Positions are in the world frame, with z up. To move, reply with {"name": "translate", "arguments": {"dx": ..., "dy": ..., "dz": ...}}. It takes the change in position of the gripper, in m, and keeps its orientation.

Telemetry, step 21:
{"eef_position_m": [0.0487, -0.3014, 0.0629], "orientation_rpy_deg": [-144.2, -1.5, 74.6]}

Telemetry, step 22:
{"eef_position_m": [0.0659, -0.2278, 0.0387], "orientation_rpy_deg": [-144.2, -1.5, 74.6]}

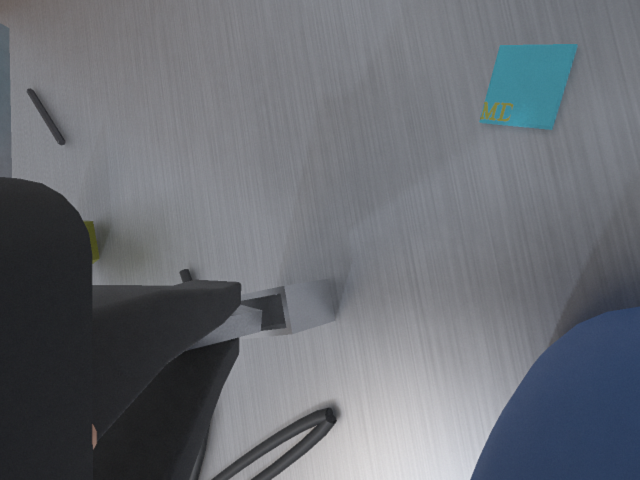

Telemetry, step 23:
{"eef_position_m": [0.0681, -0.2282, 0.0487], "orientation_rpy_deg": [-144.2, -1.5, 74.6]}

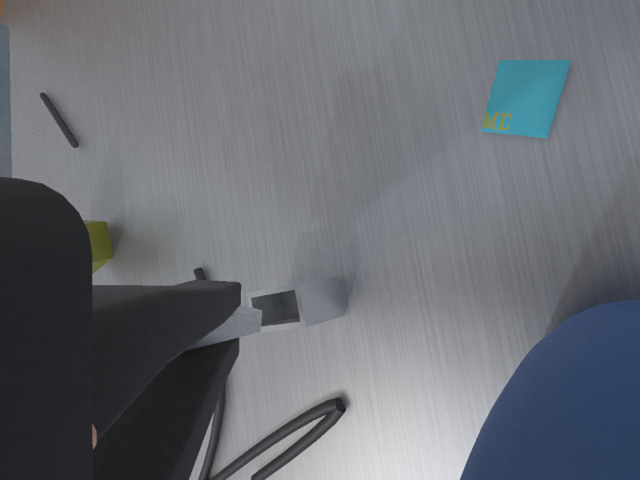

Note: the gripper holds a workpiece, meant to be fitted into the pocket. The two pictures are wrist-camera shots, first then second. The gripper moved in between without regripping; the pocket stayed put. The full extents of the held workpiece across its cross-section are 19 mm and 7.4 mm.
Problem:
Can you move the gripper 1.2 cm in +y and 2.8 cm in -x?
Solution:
{"name": "translate", "arguments": {"dx": -0.0280, "dy": 0.0120, "dz": 0.0000}}

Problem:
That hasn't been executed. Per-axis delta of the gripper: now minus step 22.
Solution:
[0.0022, -0.0004, 0.0100]

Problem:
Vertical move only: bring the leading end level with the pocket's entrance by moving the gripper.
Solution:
{"name": "translate", "arguments": {"dx": 0.0000, "dy": 0.0000, "dz": -0.0123}}

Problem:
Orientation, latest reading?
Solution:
[-144.2, -1.5, 74.6]
